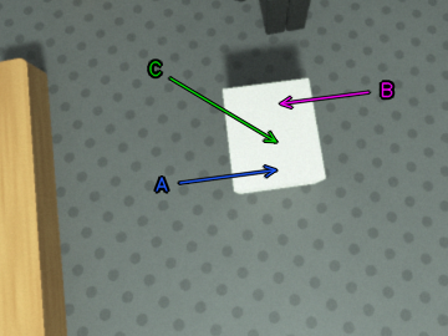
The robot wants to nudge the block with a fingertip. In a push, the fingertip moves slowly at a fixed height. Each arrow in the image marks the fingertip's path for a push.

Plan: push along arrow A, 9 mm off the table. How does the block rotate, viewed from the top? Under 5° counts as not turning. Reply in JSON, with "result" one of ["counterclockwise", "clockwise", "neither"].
{"result": "counterclockwise"}

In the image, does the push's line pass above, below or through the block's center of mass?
Below it

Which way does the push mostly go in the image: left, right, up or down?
right
